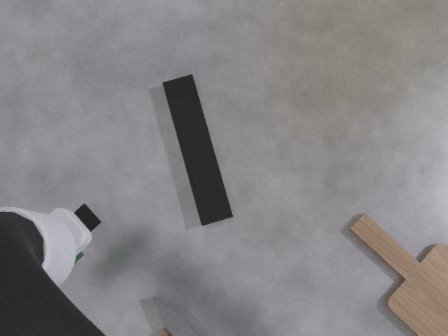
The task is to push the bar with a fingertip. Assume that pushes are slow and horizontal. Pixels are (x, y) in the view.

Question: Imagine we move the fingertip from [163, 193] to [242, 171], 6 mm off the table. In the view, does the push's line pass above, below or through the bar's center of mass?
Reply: Below it

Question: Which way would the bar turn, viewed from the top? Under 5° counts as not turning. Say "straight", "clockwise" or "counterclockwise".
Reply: counterclockwise
